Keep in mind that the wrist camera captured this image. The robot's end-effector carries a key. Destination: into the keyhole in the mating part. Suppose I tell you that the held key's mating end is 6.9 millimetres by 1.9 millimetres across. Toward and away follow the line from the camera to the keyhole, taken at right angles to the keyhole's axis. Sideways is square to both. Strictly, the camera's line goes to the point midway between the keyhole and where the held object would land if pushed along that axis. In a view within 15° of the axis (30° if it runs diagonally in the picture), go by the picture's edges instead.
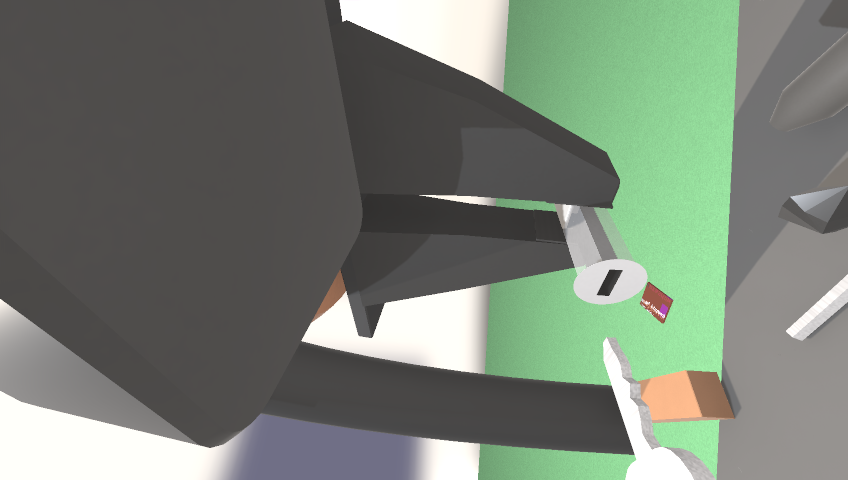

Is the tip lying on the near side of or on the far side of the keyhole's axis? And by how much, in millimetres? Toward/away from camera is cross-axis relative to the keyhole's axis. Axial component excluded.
15 mm to the far side
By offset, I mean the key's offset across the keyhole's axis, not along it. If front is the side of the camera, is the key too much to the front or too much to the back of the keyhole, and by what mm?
Too much to the back, 15 mm.
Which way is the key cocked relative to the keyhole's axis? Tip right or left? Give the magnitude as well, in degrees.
0 degrees
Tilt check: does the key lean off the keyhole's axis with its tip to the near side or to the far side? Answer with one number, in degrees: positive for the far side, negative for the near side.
-3
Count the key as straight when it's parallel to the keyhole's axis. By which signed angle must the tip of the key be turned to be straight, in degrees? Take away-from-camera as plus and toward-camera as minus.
+3°
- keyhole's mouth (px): x=609, y=283
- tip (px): x=609, y=339
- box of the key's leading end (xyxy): [603, 337, 615, 342]
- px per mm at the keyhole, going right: 5.8
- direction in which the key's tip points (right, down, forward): [0.08, -0.68, 0.73]
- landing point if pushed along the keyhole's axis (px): x=605, y=328
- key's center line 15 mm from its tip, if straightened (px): x=635, y=413
